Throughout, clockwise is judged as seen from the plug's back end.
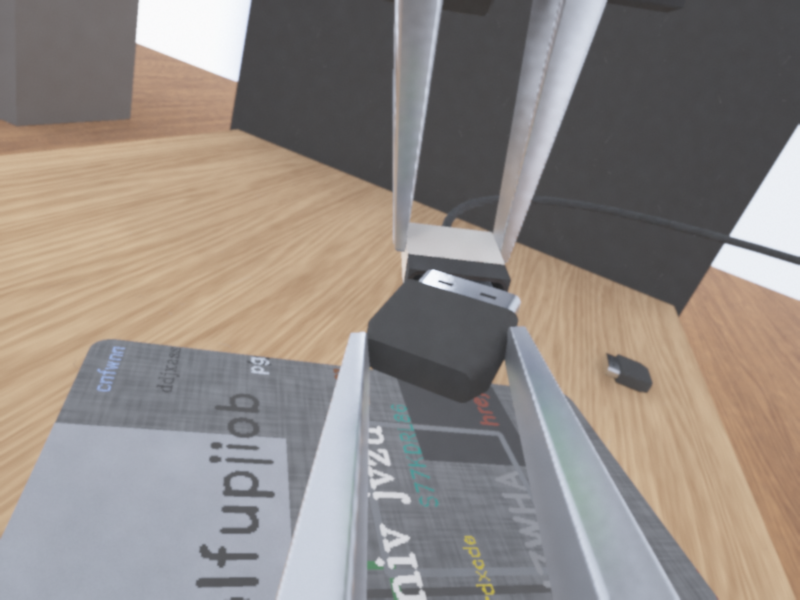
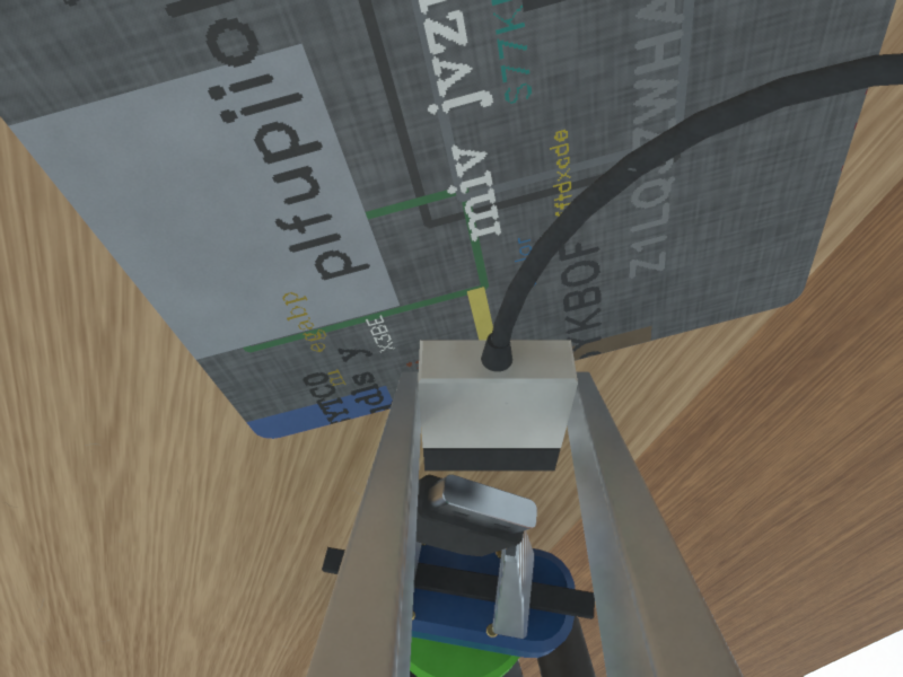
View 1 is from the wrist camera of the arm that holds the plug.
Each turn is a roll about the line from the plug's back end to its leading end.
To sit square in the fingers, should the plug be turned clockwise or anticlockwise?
anticlockwise
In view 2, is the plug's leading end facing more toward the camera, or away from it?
toward
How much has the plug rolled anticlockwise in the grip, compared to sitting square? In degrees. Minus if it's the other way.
-2.5
